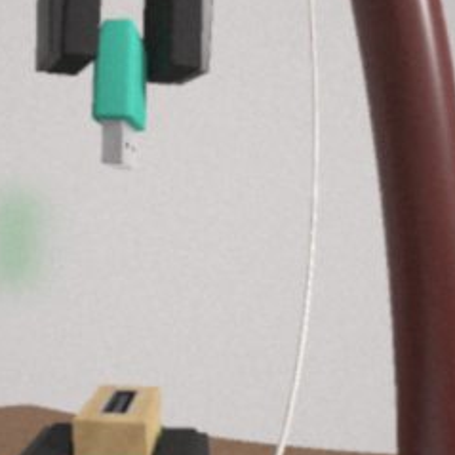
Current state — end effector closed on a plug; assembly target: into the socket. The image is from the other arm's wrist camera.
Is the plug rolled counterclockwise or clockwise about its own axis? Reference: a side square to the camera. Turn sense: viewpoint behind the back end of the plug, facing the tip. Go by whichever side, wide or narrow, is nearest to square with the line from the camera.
clockwise

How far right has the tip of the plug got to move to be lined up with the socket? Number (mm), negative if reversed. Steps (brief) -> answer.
Tip at [119, 167], socket at [120, 401]
Gap along the axis ≈ 58.9 mm
Pushed straight in, it lands at [121, 398]
Its miss has a component of 0.9 px right
Scale that way ≈ 3.94 px/mm
Offset = 0.9 / 3.94 = 0.2 mm
Answer: -0.2

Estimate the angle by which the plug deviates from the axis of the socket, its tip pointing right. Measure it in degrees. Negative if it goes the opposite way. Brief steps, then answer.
Tip at [119, 167]
30 mm back along its center line: [122, 51]
If it were straight, that would be at [122, 51]
The difference has a component of 0.0 px right
At about 3.88 px/mm, that's 0.0 / 3.88 = 0.0 mm
Its back end leans asin(0.0 / 30) = 0° that way
Answer: 0

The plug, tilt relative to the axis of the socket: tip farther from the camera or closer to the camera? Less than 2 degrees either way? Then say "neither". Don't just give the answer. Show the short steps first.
If it were straight, the plug would be seen about 95° from end-on
It's seen about 95° from end-on
Its back end leans 95 - 95 = 0°
Answer: neither

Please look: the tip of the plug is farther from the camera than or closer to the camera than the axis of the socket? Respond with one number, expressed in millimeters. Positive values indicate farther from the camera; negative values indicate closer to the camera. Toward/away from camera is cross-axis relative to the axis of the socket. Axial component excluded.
2.6

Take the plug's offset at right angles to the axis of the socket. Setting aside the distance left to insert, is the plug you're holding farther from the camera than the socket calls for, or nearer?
Farther

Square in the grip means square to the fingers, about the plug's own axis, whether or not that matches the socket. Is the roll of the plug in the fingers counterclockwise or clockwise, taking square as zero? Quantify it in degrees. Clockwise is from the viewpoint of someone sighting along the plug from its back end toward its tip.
clockwise, 29 degrees
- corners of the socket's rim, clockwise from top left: [116, 390], [138, 390], [125, 414], [100, 412]
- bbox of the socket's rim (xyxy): [100, 390, 138, 414]
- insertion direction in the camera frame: [0.00, 1.00, -0.05]
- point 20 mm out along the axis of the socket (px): [118, 323]
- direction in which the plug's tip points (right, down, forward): [0.00, 1.00, -0.05]
